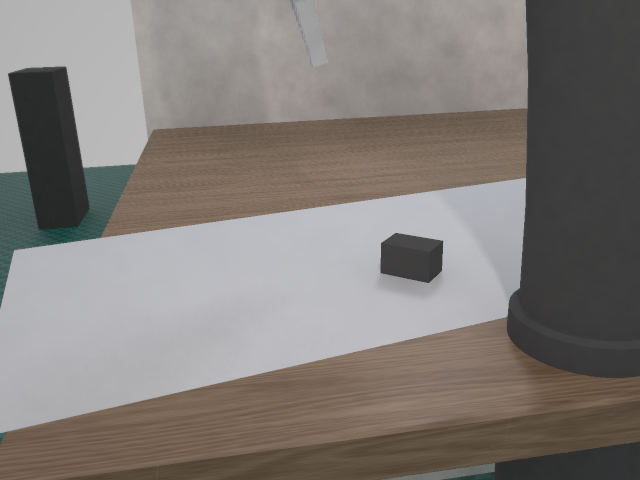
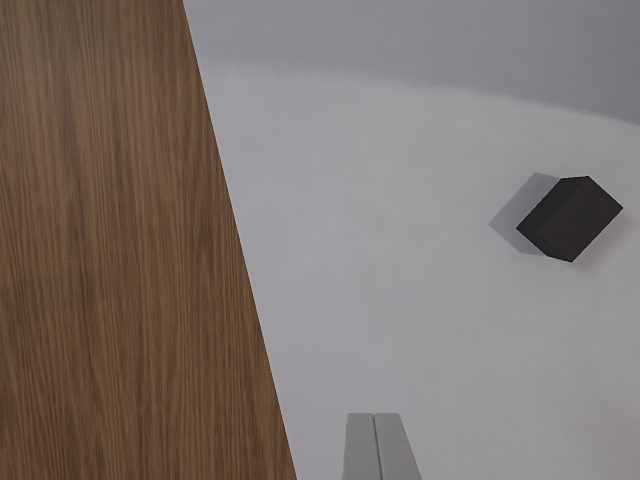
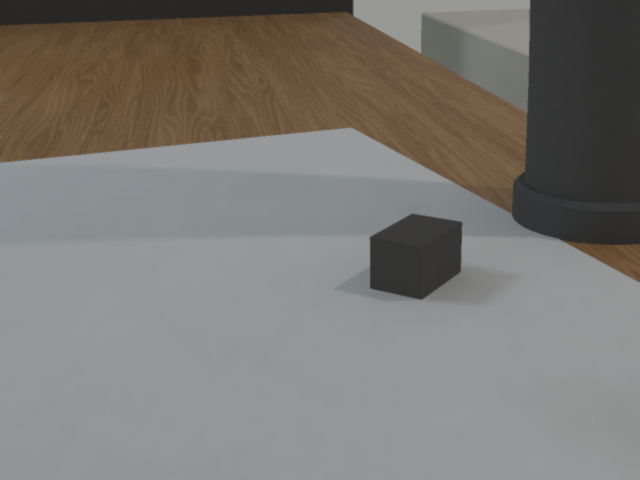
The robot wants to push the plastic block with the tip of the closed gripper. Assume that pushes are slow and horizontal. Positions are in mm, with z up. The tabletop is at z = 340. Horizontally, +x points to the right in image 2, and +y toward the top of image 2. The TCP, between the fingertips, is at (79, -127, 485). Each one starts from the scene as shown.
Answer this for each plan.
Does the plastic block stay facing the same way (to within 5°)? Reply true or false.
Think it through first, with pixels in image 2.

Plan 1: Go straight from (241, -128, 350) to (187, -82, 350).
Center of mass: (566, 218)
Path: (628, 302) to (539, 222)
Looking along the push, its line passes 11 mm left of the center of mass.
Pushing on the left turns it clockwise.
Answer: false

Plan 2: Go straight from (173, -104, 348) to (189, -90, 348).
Center of mass: (566, 218)
Path: (510, 260) to (539, 236)
The line of the push goes through the center of mass.
That leaves almost no lever to turn it.
Answer: true
